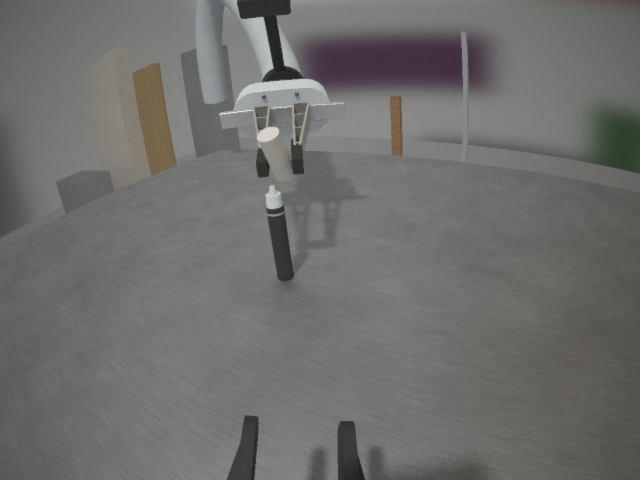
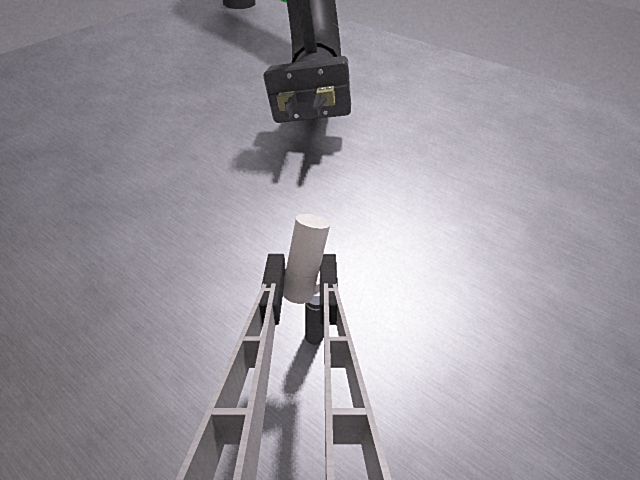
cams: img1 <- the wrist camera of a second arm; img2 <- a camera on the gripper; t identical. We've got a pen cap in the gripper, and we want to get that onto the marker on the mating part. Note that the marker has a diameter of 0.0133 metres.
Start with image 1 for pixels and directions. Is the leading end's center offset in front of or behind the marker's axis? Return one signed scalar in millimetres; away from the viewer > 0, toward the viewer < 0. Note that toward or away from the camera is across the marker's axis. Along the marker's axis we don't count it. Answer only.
+10.4
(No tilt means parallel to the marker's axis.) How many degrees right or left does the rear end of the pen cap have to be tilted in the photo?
12° right.
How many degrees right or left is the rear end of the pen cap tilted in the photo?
12° left.
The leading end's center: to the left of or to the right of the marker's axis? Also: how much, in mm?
Right, 11.5 mm
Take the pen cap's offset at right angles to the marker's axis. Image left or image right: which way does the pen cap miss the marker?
Image right
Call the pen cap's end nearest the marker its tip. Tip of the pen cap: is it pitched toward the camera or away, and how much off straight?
Away, 28°
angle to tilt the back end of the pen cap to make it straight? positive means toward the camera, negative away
-28°
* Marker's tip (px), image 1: (271, 186)
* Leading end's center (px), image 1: (285, 174)
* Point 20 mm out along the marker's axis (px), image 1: (268, 161)
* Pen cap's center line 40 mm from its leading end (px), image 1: (269, 136)
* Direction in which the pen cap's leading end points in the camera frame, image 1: [0.22, 0.54, 0.81]
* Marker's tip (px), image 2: (317, 281)
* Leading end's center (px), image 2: (297, 294)
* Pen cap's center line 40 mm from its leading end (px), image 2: (312, 225)
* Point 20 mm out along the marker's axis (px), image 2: (318, 261)
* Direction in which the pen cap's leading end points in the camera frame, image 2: [-0.21, 0.89, 0.40]
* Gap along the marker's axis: 5.3 mm
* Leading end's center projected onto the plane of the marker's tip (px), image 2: (297, 299)
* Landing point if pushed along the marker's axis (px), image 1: (285, 180)
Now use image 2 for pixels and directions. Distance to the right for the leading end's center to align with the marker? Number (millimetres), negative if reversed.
+10.9
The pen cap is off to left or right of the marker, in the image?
Left
